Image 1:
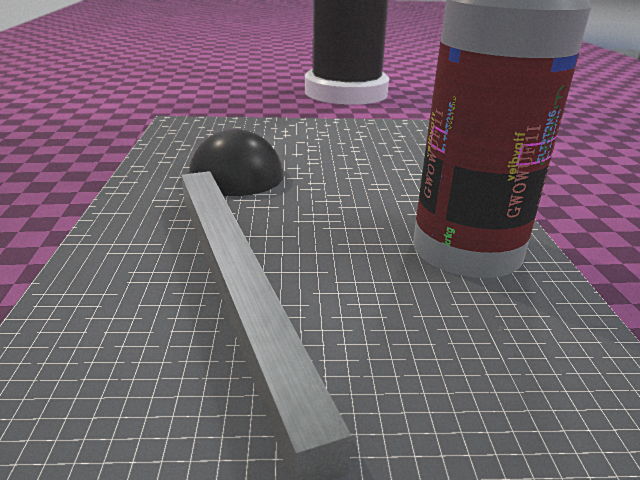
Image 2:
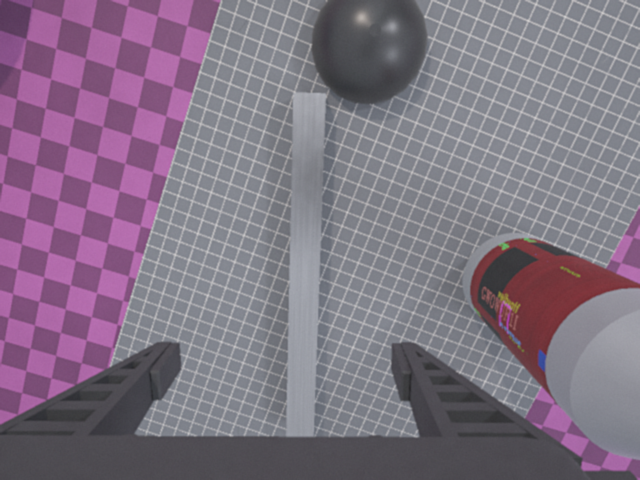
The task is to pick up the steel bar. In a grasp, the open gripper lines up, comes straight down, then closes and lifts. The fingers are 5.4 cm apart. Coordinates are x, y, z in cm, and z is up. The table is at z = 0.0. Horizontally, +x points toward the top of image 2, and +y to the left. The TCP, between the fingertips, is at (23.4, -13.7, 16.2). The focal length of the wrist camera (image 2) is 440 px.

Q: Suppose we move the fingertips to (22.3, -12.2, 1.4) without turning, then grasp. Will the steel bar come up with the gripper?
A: Yes

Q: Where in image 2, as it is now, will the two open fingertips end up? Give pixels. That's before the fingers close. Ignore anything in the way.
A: (236, 255) and (327, 255)

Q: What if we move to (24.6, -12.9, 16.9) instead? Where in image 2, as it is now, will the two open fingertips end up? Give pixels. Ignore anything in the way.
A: (138, 321) and (364, 321)

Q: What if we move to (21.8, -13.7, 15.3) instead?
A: (195, 390) and (384, 391)

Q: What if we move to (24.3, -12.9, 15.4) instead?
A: (161, 311) and (359, 311)
